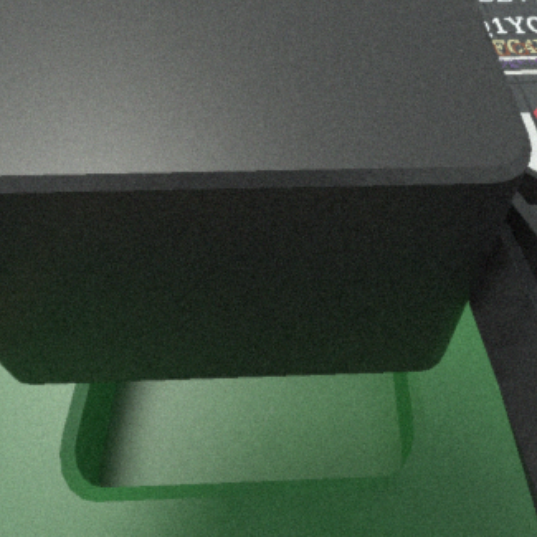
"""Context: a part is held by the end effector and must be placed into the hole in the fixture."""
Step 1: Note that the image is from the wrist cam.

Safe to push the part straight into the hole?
Yes. It's lined up and straight, so slide it straight in.
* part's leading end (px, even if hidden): (237, 273)
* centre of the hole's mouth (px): (249, 371)
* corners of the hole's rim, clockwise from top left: (110, 289), (396, 281), (421, 472), (60, 486)
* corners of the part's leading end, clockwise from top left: (70, 199), (413, 191), (444, 364), (8, 379)
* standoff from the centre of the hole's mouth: 44.8 mm
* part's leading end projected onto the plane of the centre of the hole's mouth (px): (253, 378)
